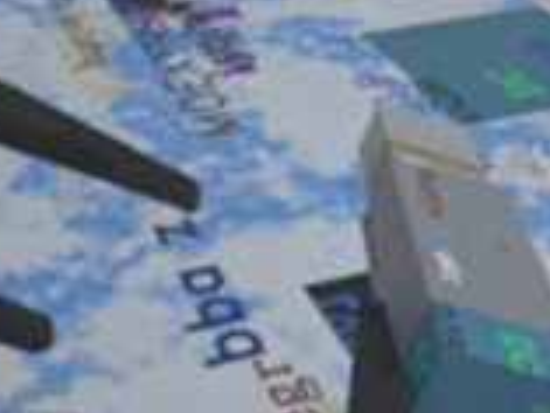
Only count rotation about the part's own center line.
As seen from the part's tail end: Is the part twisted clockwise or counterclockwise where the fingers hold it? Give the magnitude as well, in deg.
clockwise, 18 degrees
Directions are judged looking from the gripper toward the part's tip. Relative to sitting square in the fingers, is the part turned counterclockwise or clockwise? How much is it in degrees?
clockwise, 18 degrees
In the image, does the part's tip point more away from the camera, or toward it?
away
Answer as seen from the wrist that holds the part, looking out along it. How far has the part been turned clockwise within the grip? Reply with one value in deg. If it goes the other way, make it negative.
18
